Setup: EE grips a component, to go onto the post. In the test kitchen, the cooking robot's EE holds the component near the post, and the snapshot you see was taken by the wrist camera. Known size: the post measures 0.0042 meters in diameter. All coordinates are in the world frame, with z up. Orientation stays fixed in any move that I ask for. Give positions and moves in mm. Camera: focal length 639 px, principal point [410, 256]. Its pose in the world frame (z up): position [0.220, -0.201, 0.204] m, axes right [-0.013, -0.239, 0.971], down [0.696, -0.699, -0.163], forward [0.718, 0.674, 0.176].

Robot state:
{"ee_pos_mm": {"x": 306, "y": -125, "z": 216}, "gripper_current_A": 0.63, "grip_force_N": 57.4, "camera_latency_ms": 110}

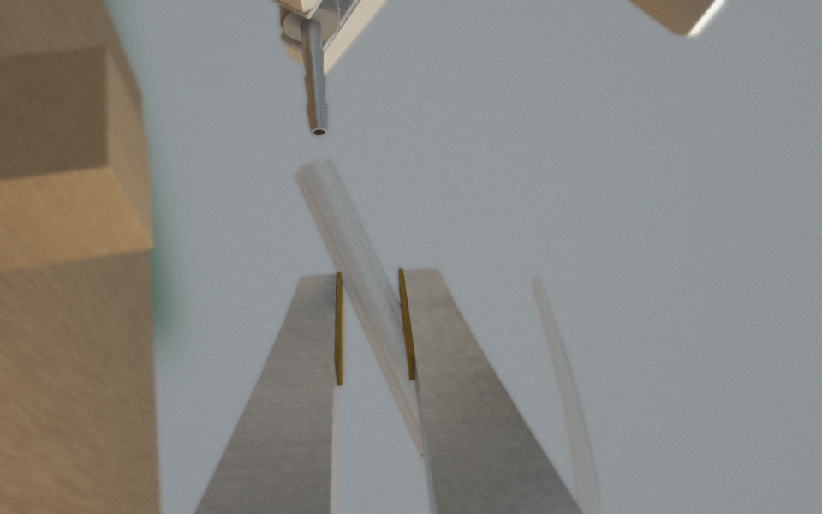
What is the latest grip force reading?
57.4 N
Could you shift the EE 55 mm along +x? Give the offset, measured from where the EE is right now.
{"x": 55, "y": 0, "z": 0}
